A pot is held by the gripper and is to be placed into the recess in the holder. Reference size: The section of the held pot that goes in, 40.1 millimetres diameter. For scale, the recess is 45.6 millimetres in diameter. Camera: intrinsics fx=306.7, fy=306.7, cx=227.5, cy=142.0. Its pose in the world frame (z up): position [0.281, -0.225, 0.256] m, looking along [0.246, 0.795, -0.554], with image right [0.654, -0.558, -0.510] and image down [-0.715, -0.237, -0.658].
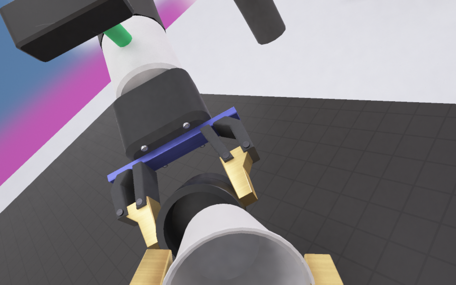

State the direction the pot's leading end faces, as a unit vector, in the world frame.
[0.19, 0.86, -0.47]
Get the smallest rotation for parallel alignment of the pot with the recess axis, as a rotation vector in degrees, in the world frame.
[-7, -1, -5]
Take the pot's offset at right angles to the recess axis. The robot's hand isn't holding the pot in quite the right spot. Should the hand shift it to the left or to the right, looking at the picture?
It should shift it to the left.
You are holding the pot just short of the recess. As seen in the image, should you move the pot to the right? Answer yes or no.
No
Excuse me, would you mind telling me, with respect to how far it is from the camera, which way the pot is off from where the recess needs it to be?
Too near the camera
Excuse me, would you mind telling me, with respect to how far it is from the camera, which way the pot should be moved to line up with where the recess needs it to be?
Farther from the camera
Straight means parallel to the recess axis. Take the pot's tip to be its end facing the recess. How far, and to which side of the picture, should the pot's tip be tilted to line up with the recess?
9° to the right
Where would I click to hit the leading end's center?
(222, 242)
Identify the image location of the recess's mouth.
(201, 230)
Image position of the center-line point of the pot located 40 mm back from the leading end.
(232, 280)
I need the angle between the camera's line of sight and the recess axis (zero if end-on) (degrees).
18°
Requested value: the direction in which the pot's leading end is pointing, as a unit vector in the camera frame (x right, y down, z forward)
[-0.11, -0.03, 0.99]
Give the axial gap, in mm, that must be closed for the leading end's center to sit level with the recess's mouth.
24.9 mm
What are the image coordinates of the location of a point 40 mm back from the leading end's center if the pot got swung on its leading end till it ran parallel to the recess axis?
(216, 279)
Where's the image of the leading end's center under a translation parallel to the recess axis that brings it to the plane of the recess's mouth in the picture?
(224, 228)
